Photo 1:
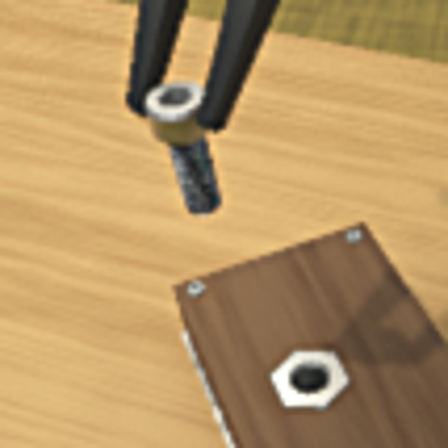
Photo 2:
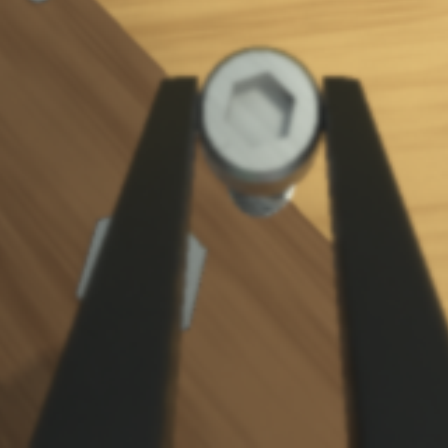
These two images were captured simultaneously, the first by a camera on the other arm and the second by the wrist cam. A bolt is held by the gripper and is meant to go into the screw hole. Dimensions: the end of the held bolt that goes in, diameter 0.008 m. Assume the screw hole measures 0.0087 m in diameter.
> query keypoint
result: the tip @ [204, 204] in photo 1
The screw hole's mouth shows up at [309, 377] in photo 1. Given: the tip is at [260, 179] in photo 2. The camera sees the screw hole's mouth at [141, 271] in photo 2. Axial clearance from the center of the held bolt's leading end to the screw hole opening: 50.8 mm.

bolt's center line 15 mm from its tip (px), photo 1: [188, 145]
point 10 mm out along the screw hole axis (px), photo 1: [305, 350]
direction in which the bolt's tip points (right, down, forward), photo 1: [0.11, 0.62, 0.78]
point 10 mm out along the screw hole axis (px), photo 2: [134, 260]
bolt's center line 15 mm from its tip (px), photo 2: [260, 141]
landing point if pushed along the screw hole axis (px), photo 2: [264, 257]
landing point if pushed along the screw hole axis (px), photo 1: [241, 362]

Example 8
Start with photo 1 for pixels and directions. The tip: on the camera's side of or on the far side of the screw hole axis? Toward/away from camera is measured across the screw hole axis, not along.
far side

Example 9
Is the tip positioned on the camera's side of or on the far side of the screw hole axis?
far side

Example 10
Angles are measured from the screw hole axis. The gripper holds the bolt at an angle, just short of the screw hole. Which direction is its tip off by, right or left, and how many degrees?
Right, 1.5 degrees

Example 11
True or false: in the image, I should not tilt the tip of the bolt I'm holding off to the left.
False
